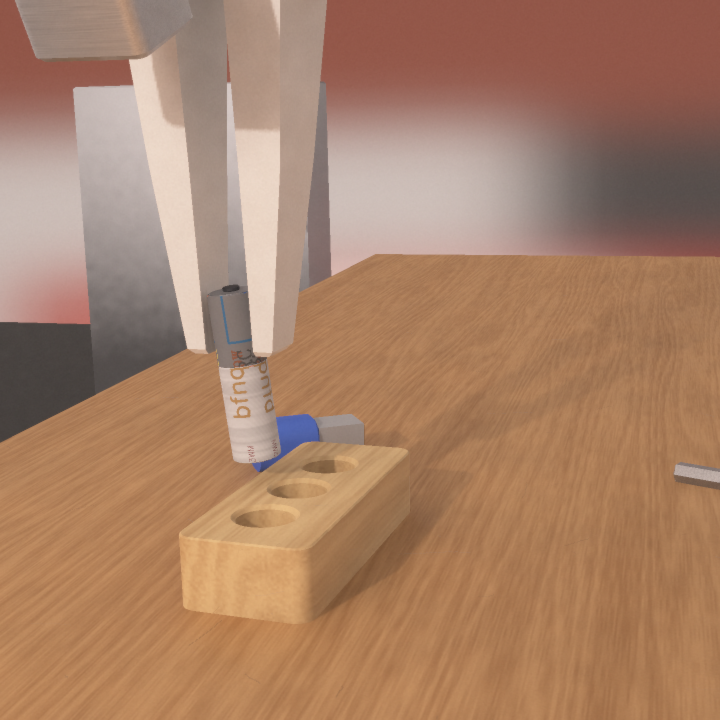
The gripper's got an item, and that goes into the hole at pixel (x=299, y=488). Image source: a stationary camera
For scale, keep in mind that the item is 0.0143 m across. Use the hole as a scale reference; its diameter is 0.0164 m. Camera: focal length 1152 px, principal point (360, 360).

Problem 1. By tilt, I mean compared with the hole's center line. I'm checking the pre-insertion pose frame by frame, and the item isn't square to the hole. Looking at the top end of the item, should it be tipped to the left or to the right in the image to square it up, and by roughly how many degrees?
To the right, about 6°

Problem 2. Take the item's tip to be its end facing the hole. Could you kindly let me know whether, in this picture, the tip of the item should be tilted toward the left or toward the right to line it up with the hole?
The tip should be tilted toward the left.

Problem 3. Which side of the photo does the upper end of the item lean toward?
The left.

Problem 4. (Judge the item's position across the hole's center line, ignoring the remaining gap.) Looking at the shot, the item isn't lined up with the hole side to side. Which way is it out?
Left

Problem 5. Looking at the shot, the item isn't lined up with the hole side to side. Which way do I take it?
Right

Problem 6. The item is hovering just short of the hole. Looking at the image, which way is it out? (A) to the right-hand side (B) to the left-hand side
B

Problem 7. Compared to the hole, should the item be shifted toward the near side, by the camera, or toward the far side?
Toward the near side, 9.4 mm.

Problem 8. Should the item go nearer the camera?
Yes
